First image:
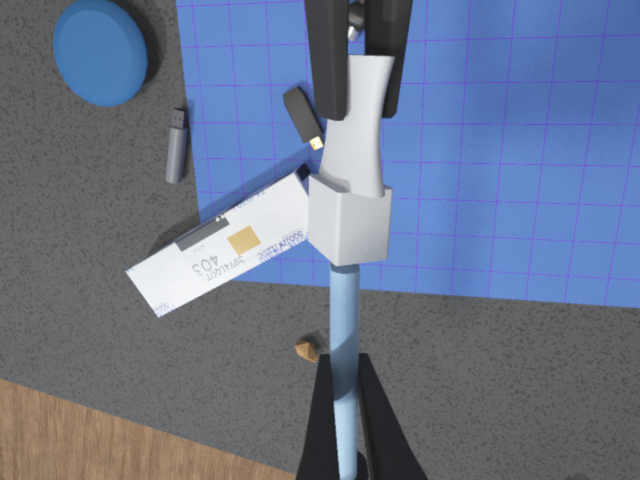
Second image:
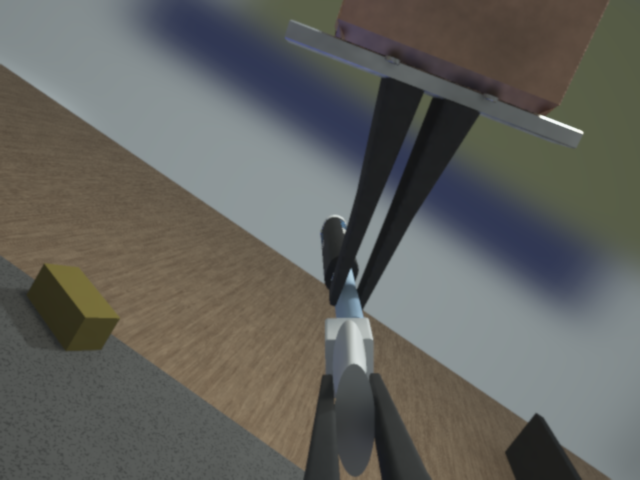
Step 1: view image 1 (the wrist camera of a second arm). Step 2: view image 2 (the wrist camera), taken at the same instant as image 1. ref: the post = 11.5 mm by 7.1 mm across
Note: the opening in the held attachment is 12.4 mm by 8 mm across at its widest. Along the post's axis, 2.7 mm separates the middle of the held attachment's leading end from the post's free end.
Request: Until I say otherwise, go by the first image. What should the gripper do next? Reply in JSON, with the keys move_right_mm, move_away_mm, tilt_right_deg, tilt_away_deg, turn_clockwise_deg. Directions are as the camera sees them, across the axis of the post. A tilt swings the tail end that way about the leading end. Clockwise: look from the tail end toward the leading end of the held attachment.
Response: {"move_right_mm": -0.4, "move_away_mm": -3.5, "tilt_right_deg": -2, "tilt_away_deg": 1, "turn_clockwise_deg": 21}

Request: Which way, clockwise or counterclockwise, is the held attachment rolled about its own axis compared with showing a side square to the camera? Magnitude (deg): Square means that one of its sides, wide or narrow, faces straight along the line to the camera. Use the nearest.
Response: 26 deg counterclockwise
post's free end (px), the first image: [344, 264]
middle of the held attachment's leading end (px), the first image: [346, 249]
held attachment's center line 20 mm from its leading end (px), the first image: [350, 170]
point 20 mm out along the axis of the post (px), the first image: [345, 184]
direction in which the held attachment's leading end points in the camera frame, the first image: [-0.03, 0.94, 0.34]
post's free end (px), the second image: [352, 332]
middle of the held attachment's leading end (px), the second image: [347, 344]
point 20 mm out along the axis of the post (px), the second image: [357, 361]
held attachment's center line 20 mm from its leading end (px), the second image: [349, 372]
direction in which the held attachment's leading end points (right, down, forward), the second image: [0.01, -0.21, 0.98]
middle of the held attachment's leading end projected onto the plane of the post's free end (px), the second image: [346, 341]
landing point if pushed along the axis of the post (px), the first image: [346, 259]

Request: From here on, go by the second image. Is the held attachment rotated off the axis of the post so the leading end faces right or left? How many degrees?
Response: 1 deg right

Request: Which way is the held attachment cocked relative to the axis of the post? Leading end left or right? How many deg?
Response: 1 deg right
